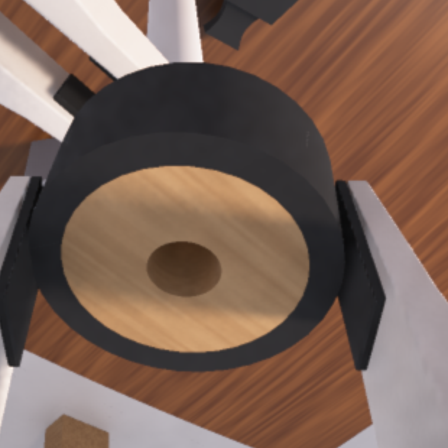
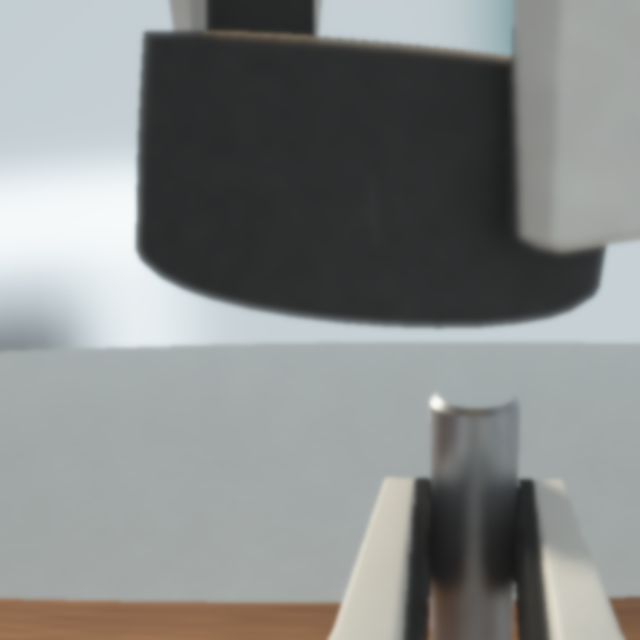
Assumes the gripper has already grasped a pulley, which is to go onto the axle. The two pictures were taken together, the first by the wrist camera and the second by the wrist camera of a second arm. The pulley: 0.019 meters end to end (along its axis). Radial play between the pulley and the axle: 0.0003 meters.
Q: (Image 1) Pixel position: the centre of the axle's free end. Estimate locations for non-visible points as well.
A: (178,193)
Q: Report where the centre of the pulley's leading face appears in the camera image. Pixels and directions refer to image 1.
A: (194,184)
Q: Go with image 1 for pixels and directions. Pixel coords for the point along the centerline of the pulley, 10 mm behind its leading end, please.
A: (189,225)
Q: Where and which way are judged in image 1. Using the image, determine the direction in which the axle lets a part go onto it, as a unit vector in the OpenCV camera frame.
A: [-0.02, -0.54, 0.84]
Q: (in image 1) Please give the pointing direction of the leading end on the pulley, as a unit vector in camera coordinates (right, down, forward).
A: [0.09, -0.58, 0.81]
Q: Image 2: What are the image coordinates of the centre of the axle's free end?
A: (475,395)
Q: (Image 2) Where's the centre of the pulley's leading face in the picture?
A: (367,258)
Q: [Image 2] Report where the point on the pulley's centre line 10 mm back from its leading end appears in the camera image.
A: (378,149)
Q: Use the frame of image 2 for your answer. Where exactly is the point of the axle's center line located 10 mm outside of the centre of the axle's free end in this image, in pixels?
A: (476,298)
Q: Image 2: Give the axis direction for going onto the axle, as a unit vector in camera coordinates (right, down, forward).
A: [-0.01, 0.92, 0.40]
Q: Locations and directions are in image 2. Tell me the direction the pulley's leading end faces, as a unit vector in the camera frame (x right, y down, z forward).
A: [-0.12, 0.89, 0.44]
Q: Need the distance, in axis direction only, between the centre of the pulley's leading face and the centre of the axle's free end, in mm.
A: 15.1
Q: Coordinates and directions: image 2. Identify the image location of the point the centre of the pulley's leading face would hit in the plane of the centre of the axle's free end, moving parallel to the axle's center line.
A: (371,415)
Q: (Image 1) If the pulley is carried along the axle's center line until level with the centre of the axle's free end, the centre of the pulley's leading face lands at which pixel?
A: (190,136)
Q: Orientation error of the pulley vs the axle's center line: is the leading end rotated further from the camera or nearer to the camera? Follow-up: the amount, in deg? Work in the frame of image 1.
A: 3° nearer
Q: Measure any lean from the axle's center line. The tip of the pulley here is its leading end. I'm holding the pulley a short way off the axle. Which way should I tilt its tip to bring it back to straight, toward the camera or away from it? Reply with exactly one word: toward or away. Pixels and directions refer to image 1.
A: away
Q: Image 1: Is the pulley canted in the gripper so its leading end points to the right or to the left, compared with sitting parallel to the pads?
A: right
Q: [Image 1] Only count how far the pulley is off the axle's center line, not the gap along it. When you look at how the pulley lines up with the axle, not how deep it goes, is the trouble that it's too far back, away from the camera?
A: No
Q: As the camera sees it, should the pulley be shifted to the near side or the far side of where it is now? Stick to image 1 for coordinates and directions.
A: the far side
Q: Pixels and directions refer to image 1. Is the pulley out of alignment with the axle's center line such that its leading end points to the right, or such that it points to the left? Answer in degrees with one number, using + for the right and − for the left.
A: +6
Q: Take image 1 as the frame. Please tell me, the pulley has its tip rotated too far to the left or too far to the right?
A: Too far to the right.
